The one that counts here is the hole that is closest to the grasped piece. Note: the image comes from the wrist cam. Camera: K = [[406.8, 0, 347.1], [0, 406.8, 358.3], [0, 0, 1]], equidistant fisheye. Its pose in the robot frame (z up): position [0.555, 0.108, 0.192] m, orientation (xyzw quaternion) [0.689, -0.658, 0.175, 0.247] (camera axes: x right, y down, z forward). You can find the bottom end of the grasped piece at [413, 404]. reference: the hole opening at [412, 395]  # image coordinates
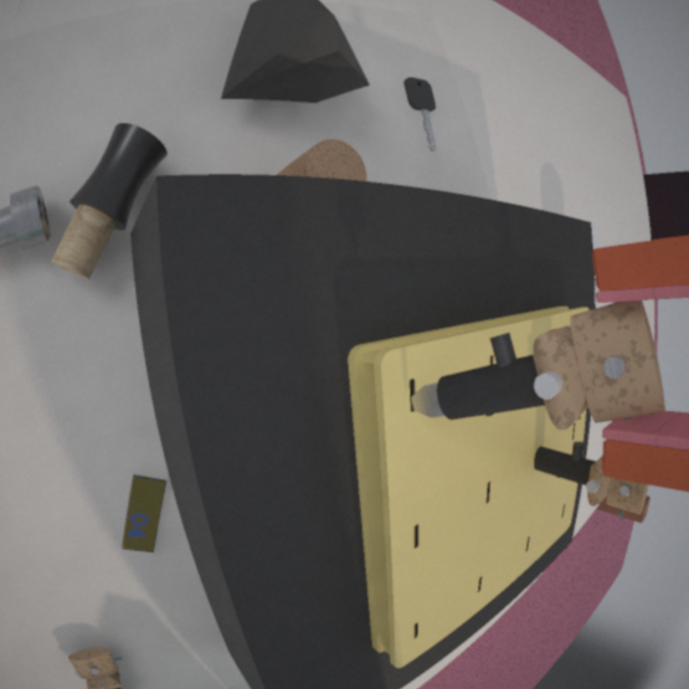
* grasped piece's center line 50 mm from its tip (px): [569, 373]
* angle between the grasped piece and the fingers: 16°
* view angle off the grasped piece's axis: 49°
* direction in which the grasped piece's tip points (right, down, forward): [-0.63, 0.21, 0.75]
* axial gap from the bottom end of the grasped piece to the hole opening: 3 mm
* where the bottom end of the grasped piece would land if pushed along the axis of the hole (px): [407, 402]
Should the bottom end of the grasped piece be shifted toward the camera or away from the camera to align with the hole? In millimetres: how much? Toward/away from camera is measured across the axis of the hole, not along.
away, 1 mm
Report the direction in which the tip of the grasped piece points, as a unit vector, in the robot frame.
[-0.32, 0.08, -0.95]
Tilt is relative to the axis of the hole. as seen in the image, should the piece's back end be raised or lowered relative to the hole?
it should be lowered.
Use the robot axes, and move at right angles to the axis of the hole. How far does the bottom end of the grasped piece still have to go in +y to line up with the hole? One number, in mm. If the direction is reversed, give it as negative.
-2
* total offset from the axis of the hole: 3 mm
